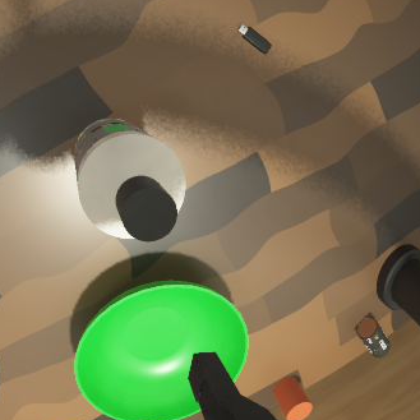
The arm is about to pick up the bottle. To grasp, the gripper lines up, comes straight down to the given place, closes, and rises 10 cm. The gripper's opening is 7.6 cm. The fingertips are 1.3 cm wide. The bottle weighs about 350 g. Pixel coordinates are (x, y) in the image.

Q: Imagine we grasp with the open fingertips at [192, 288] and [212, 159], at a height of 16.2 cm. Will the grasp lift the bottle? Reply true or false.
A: false
